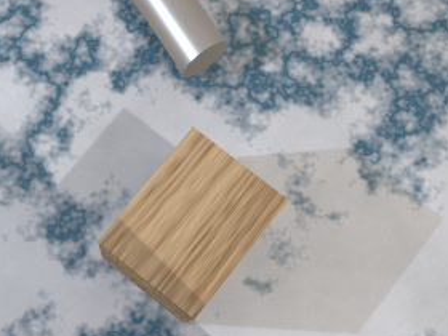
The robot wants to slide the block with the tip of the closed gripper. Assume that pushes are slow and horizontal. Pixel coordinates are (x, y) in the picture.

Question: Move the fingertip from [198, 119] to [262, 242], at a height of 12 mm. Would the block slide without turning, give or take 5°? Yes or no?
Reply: No
